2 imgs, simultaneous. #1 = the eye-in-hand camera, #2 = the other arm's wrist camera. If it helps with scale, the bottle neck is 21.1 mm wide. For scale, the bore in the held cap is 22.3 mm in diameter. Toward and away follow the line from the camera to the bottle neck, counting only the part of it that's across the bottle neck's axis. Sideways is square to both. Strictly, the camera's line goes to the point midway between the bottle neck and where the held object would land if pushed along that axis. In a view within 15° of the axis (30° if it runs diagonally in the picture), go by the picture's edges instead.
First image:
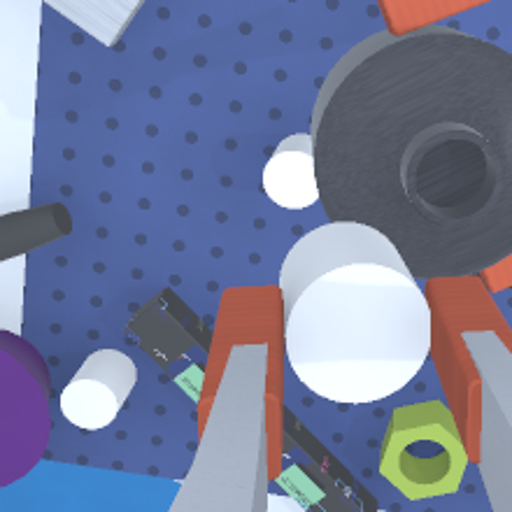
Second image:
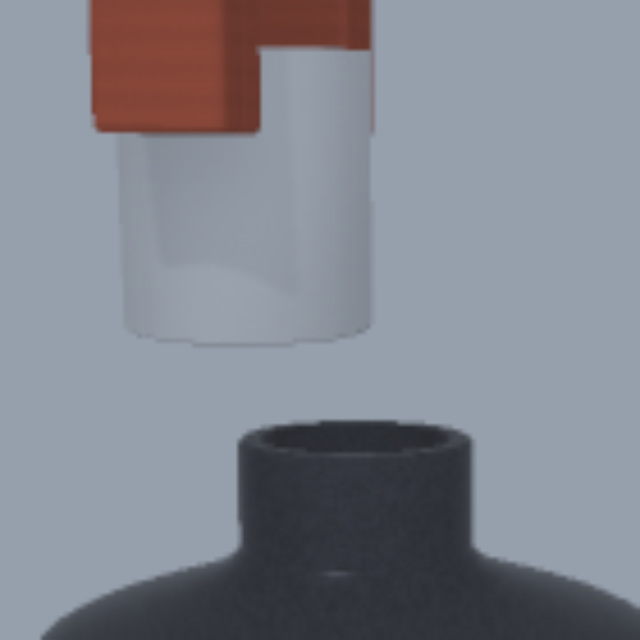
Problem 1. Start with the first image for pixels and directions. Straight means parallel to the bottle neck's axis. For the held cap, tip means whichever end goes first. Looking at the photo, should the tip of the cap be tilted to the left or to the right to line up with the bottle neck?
To the right.

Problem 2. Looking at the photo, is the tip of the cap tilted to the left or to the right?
To the left.

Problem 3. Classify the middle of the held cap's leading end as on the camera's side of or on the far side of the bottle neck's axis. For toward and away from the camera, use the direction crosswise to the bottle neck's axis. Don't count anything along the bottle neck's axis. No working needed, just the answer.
far side

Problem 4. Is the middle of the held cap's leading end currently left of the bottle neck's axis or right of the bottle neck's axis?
left

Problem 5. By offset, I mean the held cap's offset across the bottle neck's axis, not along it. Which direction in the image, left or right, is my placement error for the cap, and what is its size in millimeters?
Left, 29.5 mm

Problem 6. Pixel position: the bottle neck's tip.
[455, 179]

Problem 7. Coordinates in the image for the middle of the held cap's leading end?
[342, 282]

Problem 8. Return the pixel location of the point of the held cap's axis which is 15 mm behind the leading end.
[351, 308]

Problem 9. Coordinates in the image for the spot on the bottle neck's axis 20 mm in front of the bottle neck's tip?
[474, 204]

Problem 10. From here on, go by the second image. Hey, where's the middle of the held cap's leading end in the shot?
[249, 326]

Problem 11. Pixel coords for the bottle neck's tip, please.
[355, 437]

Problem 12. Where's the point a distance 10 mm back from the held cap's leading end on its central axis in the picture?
[247, 229]

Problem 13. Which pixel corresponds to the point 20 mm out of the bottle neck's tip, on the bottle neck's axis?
[354, 209]

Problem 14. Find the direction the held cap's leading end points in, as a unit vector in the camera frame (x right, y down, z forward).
[-0.02, 0.96, 0.27]

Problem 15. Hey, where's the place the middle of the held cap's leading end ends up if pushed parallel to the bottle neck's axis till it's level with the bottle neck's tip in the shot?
[250, 394]

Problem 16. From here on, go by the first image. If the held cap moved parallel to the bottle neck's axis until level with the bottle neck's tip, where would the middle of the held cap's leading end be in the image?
[340, 270]

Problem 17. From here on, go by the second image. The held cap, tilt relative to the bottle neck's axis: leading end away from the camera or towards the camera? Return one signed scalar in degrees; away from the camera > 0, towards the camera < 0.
3.4

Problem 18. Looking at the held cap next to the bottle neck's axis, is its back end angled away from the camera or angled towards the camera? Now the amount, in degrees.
3.4° towards
